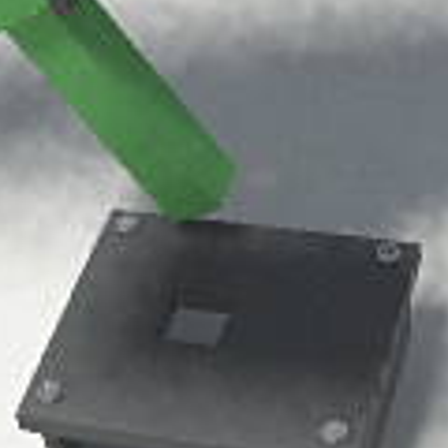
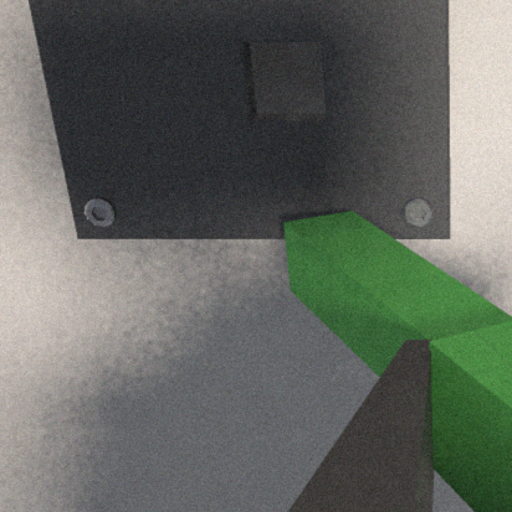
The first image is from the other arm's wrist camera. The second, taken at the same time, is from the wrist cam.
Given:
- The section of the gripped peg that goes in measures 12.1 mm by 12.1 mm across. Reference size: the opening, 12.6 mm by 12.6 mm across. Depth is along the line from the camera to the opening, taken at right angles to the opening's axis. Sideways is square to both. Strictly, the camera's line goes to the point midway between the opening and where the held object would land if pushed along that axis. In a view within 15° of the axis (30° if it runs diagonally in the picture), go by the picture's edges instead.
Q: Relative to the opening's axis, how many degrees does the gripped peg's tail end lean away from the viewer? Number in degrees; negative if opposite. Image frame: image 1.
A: 12

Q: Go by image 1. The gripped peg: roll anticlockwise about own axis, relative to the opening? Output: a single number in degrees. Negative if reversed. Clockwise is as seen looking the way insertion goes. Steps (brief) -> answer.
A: Across its tip, its midline runs from (187, 204) to (226, 190)
Matched to the opening, that would run from (187, 204) to (226, 190)
So it's rolled about 0°
Answer: 0

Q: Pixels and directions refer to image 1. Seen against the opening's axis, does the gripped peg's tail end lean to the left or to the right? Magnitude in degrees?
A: 27° left

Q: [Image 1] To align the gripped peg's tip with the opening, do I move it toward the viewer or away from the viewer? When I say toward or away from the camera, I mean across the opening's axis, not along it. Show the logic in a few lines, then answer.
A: Image 1: tip at (206, 197), opening at (194, 316)
Image 2: tip at (319, 249), opening at (284, 82)
Let g be the gap along the axis, d the offset away from image 1's camera, and s the offset to the right in image 1
s ≈ 6.6 mm
In image 1 it looks 23.2 mm out along the axis: 0.7 g + 0.71 d - 0.01 s = 23.2
In image 2 it looks 22.1 mm across the axis (right is positive): 0.93 d - 0.36 s = 22.1
Solving: g = 6.5 mm, d = 26.3 mm
Answer: Toward
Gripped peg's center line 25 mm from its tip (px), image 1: (132, 111)
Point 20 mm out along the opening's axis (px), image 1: (180, 242)
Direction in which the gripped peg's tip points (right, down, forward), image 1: [0.51, 0.64, 0.58]
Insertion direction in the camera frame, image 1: [0.02, 0.69, 0.72]
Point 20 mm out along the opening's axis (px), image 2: (260, 110)
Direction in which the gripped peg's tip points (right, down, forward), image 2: [-0.49, -0.37, 0.79]
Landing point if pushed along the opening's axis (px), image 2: (324, 235)
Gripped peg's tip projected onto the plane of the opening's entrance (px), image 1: (210, 221)
